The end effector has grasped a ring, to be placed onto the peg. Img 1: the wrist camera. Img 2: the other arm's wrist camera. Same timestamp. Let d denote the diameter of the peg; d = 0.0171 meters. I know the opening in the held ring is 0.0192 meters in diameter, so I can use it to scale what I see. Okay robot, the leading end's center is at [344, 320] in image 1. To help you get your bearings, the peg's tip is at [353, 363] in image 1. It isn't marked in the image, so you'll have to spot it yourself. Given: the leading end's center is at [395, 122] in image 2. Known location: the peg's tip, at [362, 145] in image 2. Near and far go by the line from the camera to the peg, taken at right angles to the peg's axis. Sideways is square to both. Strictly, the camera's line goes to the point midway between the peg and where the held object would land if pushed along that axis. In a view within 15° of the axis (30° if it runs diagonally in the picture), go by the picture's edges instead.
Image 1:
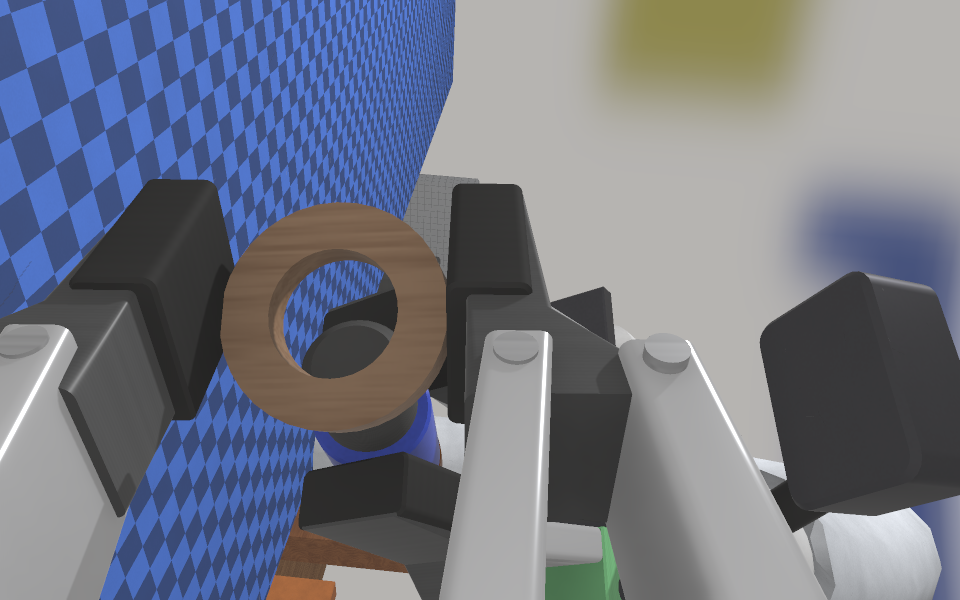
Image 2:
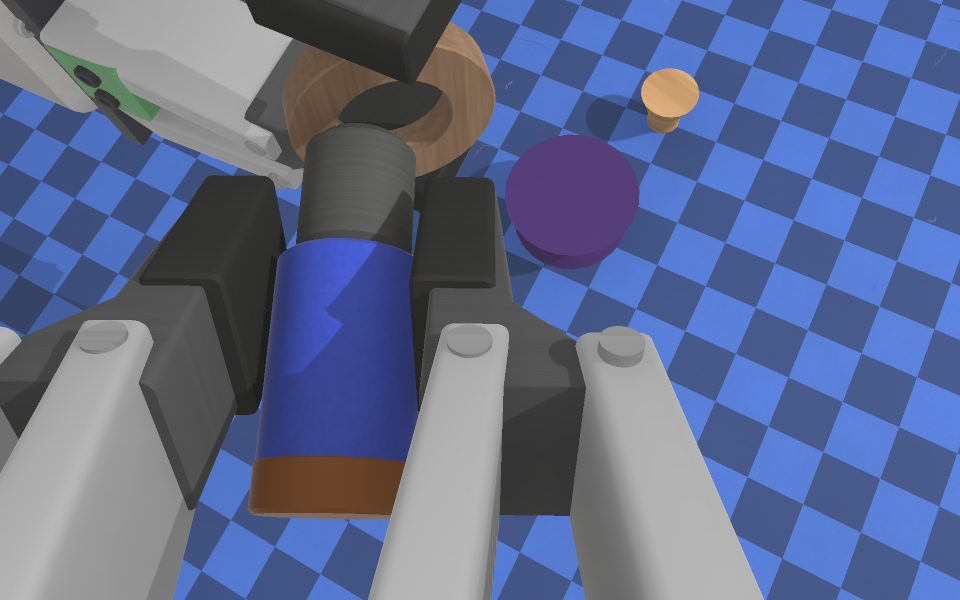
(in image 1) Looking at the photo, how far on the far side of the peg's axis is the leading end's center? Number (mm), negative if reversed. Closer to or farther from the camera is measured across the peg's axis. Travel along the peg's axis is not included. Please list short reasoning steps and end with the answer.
Image 1: leading end at [344, 320], peg at [353, 363]
Image 2: leading end at [395, 122], peg at [362, 145]
Let g be the gap along the axis, d the offset away from image 1's camera, and s the offset to the right in image 1
s ≈ 1.0 mm
In image 1 it looks 6.5 mm out along the axis: 0.44 g + 0.9 d - 0.01 s = 6.5
In image 2 it looks 4.2 mm out along the axis: 0.86 g - 0.11 d + 0.49 s = 4.2
Solving: g = 4.9 mm, d = 4.8 mm
Final answer: 4.8

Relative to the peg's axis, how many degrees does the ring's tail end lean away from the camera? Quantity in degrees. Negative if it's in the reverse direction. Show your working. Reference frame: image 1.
Leading end at [344, 320]
10 mm back along its center line: [324, 306]
If it were straight, that would be at [332, 288]
The difference has a component of 13.3 px nearer to the camera
At about 6.12 px/mm, that's 13.3 / 6.12 = 2.2 mm
Its tail end leans asin(2.2 / 10) = 13° that way, so its leading end points further from the camera
Final answer: -13

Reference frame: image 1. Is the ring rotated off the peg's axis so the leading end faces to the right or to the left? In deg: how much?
right, 11 deg
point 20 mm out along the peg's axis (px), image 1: [329, 301]
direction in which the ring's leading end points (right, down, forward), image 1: [0.09, 0.23, 0.97]
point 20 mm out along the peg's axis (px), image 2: [370, 40]
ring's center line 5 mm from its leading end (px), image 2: [388, 99]
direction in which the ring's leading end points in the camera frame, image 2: [0.26, 0.88, -0.40]
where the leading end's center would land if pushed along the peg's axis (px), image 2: [393, 149]
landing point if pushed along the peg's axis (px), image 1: [349, 334]

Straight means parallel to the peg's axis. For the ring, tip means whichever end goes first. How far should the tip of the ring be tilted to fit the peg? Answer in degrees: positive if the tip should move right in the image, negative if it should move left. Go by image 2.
-15°

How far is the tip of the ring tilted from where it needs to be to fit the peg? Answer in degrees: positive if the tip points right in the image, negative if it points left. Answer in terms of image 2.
+15°
